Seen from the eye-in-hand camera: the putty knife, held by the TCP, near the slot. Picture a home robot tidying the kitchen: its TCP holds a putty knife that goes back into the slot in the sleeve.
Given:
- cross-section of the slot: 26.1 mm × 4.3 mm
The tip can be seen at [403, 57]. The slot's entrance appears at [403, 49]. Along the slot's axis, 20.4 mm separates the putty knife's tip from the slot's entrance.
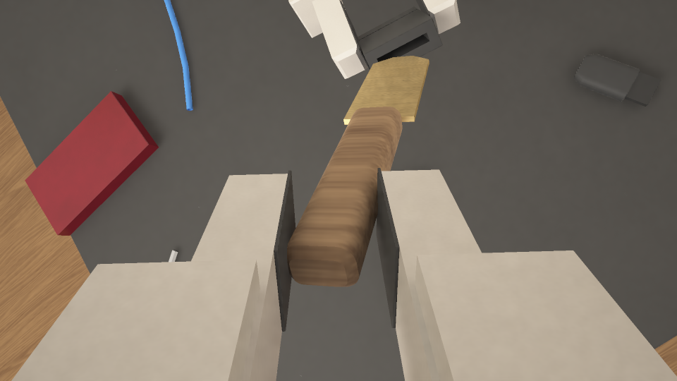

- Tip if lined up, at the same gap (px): [409, 58]
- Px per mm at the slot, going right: 2.1
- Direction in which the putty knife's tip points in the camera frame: [0.24, -0.57, 0.79]
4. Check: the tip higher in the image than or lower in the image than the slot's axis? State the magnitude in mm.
0 mm
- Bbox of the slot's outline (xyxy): [376, 32, 430, 66]
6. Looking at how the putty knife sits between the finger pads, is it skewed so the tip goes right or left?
Right
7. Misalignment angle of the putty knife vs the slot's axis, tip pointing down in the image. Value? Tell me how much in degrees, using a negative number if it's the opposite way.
-8
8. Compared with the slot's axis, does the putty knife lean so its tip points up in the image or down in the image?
Up
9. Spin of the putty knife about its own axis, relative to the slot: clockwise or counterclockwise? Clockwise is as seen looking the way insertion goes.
Clockwise
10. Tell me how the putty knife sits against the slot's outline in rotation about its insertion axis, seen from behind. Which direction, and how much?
Clockwise, 19 degrees
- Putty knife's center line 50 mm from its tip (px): [384, 104]
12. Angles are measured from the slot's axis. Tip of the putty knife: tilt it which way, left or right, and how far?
15° to the left
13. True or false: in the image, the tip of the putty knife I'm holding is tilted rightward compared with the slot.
True
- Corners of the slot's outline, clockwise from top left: [376, 58], [426, 32], [430, 40], [380, 66]
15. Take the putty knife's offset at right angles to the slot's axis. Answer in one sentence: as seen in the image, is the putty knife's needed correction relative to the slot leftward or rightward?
Its needed correction is rightward.
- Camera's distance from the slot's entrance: 23.2 cm
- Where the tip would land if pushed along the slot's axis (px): [397, 48]
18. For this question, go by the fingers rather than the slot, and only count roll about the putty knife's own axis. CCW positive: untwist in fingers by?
-9°
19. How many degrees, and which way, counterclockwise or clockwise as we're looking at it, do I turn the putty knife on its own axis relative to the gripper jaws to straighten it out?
9 degrees clockwise
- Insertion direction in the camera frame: [-0.02, -0.46, 0.89]
